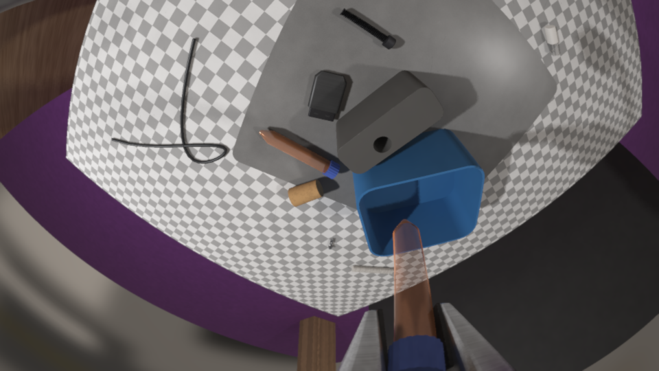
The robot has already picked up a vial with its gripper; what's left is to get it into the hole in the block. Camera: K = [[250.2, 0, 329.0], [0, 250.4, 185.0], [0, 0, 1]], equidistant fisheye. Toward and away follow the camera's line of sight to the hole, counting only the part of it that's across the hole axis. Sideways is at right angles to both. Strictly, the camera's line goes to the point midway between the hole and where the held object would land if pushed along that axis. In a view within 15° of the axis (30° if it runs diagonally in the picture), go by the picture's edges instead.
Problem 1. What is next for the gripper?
Tilt the vial's rear end 4.2° right and 18.6° farther from the camera, pivoting on its tip. Move the vial 1.6 mm right and 3.5 mm closer to the camera. Then push it straight in.
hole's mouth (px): x=382, y=144
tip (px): x=404, y=221
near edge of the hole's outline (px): x=379, y=137
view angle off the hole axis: 31.8°
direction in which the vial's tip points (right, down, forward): [0.19, -0.39, 0.90]
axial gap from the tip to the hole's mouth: 85.0 mm
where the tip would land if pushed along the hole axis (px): x=381, y=148
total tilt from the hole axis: 19.1°
